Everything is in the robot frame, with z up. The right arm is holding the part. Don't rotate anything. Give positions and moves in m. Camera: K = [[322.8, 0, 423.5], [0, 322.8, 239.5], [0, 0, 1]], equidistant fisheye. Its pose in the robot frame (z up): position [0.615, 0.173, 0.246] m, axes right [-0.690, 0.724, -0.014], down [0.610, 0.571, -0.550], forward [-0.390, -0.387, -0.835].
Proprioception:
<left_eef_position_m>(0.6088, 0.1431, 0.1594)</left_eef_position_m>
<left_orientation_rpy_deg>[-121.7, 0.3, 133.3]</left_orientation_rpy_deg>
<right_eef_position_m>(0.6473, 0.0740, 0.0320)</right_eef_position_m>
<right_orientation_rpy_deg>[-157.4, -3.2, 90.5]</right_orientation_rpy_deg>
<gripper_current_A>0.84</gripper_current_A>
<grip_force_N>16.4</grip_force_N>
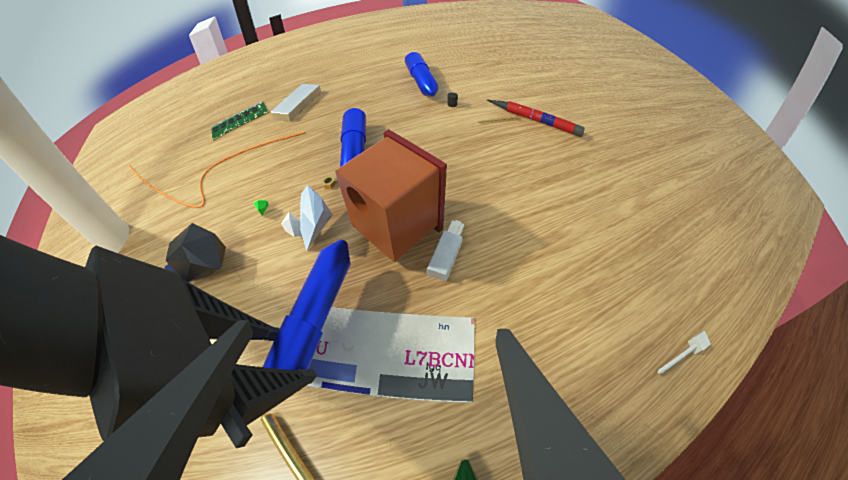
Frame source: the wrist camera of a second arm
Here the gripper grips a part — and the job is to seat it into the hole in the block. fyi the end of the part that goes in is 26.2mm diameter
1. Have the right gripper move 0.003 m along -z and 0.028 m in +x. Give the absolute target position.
(0.6753, 0.0740, 0.0290)
